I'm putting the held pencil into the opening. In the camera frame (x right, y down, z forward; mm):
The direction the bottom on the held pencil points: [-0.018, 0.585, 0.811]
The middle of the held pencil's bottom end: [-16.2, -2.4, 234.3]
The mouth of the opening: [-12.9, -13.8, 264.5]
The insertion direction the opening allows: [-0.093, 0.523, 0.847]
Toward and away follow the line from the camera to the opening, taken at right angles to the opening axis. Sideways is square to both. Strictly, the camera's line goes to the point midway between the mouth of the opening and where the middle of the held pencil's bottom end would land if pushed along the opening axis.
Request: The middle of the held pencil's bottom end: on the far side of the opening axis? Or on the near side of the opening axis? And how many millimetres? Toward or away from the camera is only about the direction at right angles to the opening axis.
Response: Near side, 25.7 mm

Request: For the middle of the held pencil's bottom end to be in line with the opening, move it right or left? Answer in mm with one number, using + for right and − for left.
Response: 4.3

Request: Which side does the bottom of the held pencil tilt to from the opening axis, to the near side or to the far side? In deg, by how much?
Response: Near side, 4°

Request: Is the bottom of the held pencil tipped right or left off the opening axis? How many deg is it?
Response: Right, 4°
